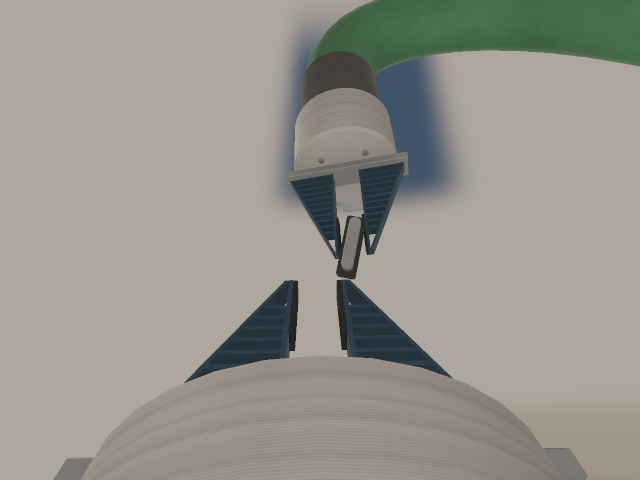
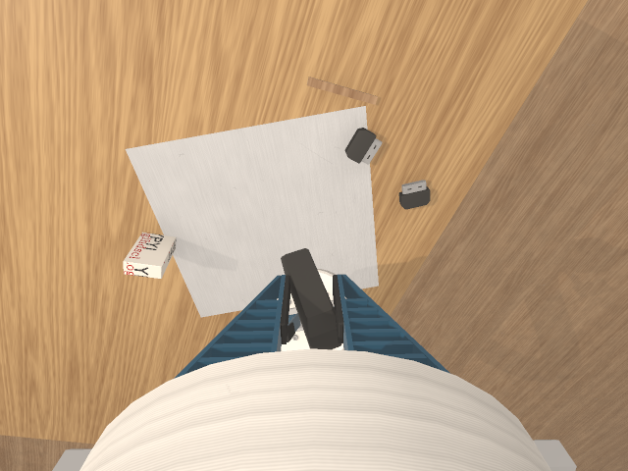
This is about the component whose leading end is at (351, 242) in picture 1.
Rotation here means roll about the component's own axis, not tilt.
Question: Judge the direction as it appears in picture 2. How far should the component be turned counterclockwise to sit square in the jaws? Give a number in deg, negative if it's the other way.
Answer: -18
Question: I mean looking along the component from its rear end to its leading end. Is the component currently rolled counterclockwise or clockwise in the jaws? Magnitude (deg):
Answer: Counterclockwise, 18°
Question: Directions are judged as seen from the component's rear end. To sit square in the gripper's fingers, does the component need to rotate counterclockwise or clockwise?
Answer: Clockwise
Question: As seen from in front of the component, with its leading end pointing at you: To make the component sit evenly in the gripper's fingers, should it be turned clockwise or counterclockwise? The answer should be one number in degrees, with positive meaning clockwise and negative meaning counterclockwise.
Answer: -18
